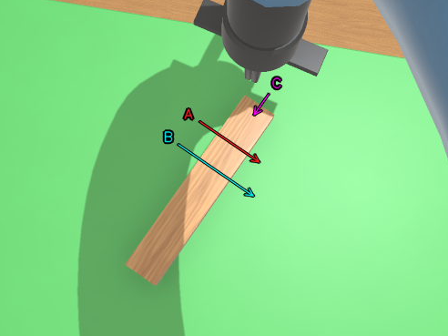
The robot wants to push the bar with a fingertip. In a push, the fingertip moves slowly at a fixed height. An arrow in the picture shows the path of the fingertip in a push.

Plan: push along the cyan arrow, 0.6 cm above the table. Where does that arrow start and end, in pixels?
From [178, 144] to [253, 195]

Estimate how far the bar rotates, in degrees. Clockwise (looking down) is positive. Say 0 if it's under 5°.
36
